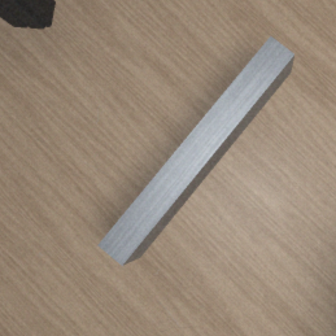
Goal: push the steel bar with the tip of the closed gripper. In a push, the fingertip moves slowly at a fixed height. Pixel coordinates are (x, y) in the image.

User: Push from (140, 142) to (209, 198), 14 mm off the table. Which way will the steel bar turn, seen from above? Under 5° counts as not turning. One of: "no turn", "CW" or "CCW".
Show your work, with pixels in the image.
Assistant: In the image, it goes mostly right.
The center of mass is at (203, 151).
The push's line passes below the center of mass.
Pushing right, below the center of mass, turns it counterclockwise.
Answer: CCW
